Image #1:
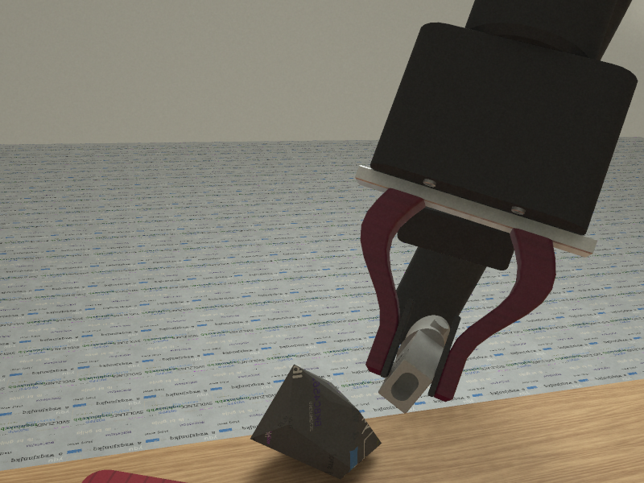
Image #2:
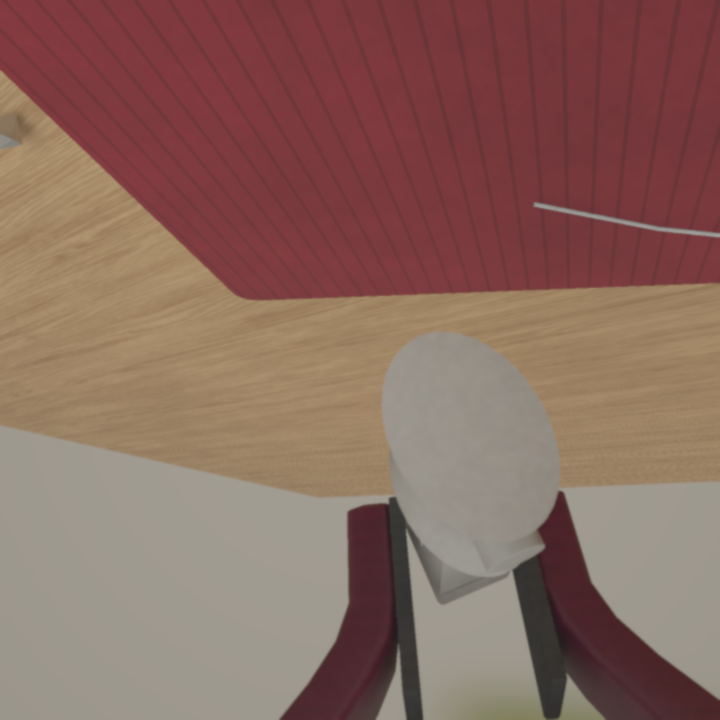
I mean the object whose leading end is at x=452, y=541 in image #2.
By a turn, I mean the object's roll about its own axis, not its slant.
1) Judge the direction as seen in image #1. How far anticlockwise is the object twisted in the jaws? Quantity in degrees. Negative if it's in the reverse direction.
-18

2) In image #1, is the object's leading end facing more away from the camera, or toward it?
toward

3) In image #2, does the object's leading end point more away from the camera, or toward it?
away
